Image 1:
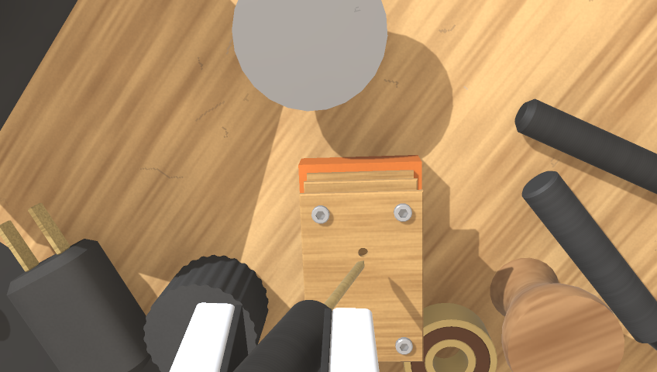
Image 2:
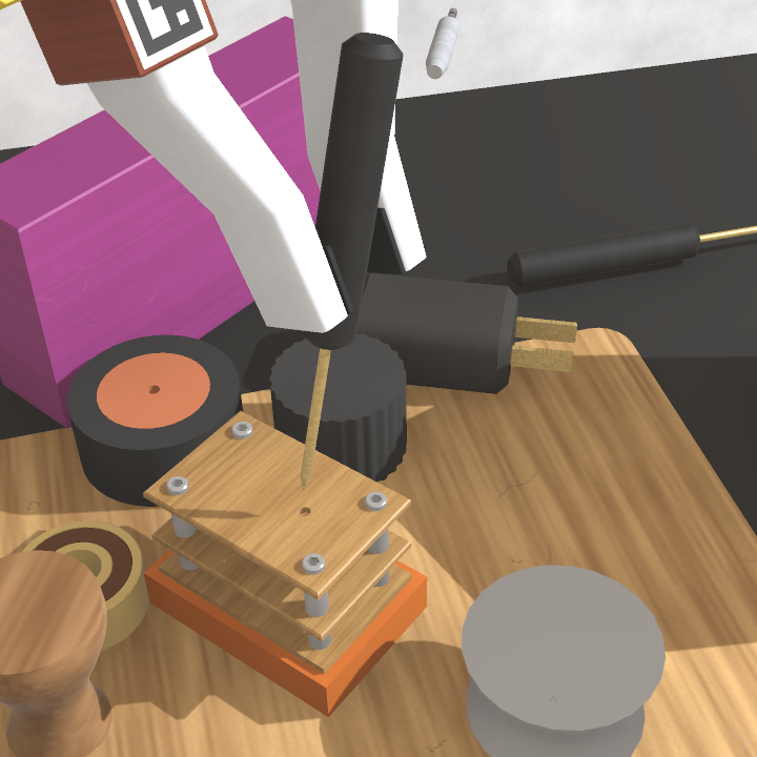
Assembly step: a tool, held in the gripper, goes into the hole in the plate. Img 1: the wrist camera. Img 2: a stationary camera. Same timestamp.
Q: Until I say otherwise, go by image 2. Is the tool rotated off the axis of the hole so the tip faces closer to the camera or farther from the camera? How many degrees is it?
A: 11° closer
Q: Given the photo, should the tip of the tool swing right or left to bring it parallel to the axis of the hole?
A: Right
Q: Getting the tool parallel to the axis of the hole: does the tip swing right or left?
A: Right
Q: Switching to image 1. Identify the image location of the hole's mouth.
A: x=363, y=252
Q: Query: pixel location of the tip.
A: x=363, y=261
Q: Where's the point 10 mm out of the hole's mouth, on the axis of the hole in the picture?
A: x=363, y=266
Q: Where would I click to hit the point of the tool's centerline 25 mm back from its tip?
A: x=333, y=299
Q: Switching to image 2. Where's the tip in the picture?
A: x=303, y=489
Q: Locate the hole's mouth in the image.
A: x=304, y=511
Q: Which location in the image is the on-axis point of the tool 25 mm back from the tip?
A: x=319, y=389
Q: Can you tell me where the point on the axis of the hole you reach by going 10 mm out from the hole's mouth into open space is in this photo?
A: x=301, y=479
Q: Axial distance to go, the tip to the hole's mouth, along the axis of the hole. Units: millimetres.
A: 7.0 mm
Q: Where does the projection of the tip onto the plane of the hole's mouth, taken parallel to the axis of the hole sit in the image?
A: x=305, y=512
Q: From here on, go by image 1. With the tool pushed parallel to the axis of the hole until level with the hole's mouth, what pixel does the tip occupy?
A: x=363, y=251
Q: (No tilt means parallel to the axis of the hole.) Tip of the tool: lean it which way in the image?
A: Left
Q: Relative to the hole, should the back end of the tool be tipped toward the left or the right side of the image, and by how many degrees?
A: Toward the right side, 16 degrees
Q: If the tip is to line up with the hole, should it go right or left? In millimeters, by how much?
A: 0.0 mm
